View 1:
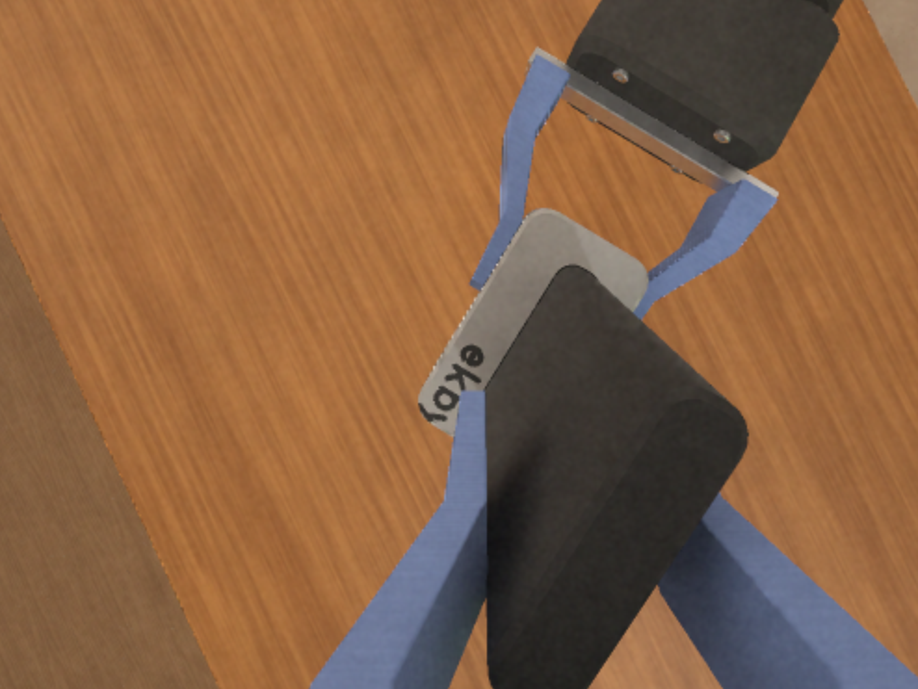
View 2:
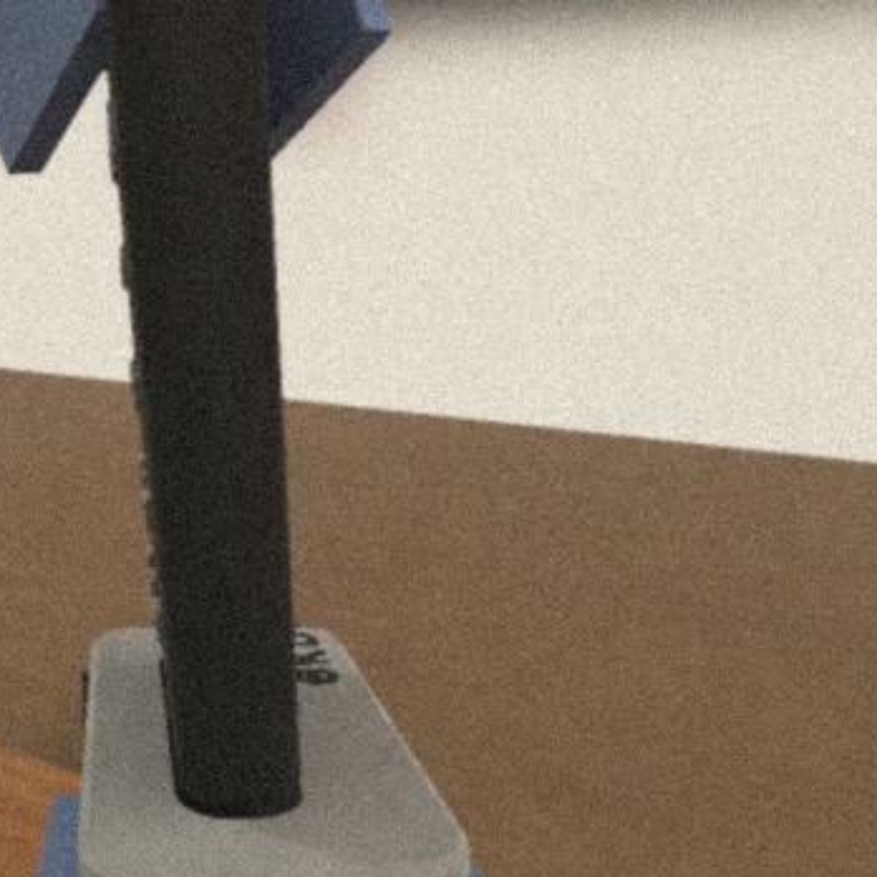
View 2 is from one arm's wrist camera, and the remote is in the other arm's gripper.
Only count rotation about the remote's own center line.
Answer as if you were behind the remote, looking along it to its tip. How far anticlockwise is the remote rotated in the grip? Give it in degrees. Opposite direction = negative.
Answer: -32
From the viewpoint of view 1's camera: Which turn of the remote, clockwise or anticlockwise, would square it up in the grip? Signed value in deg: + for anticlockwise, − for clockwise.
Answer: +32
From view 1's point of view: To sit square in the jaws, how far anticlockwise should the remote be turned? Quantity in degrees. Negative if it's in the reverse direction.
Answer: +32
